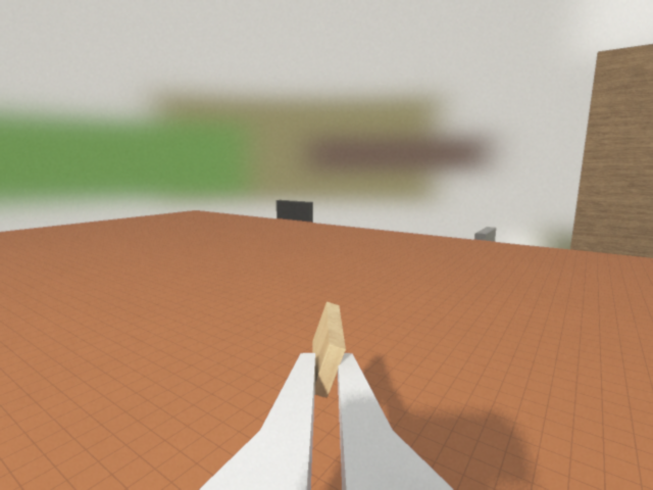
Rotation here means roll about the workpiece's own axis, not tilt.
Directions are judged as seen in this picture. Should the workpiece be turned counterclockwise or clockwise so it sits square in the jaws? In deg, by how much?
Counterclockwise, 19 degrees
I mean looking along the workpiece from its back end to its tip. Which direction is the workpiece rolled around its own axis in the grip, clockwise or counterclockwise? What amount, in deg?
Clockwise, 19 degrees
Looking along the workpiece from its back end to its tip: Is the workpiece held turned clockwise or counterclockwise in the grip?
Clockwise
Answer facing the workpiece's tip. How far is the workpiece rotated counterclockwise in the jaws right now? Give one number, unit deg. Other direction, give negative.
19
